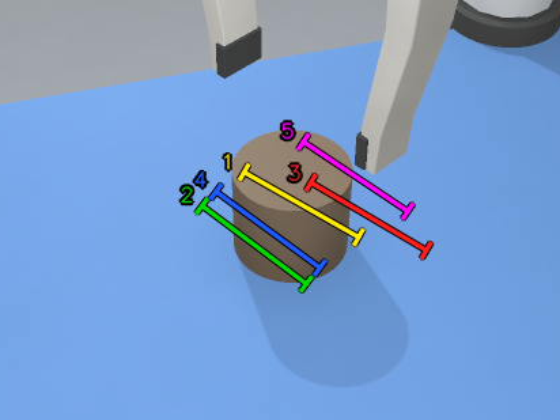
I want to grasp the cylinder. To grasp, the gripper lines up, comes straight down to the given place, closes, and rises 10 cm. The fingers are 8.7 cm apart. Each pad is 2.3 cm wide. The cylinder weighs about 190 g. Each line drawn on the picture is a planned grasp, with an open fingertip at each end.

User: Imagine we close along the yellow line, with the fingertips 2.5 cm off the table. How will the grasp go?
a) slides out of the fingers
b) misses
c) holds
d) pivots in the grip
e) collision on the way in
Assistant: c
